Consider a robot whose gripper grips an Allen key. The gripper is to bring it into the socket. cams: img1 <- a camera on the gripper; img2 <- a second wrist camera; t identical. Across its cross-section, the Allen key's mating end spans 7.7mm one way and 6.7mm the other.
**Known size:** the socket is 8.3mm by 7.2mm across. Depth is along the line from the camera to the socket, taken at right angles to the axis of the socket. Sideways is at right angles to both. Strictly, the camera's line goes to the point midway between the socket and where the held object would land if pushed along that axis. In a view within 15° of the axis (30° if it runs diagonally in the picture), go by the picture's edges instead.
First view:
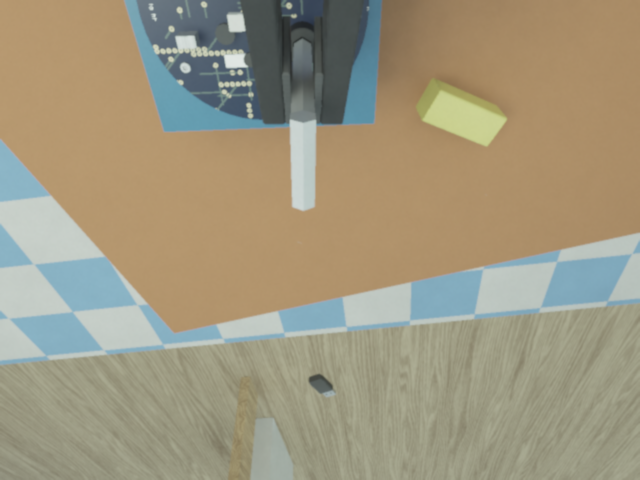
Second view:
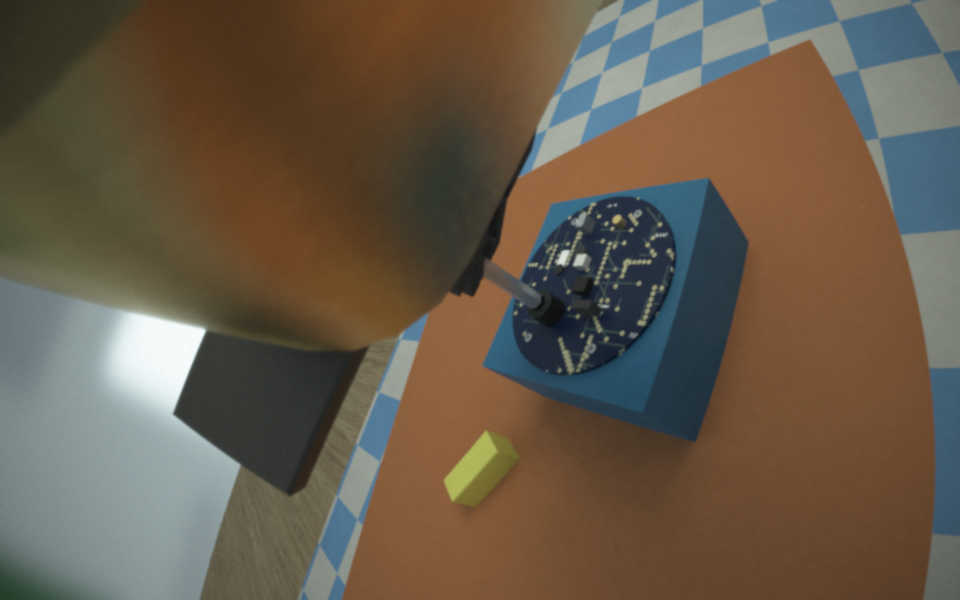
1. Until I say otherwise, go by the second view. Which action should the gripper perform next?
Roll the Allen key 2.9° anticlockwise, as seen from its back end. Then slide it straight in.
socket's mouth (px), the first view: (302, 47)
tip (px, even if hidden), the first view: (302, 48)
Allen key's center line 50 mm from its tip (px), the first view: (302, 101)
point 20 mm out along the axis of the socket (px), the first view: (302, 65)
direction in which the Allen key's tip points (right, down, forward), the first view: [-0.03, -0.66, 0.75]
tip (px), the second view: (536, 301)
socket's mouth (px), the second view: (538, 303)
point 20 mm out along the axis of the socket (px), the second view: (506, 281)
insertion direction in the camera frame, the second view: [0.74, 0.45, 0.50]
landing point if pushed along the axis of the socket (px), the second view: (538, 303)
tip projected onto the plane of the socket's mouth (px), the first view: (302, 47)
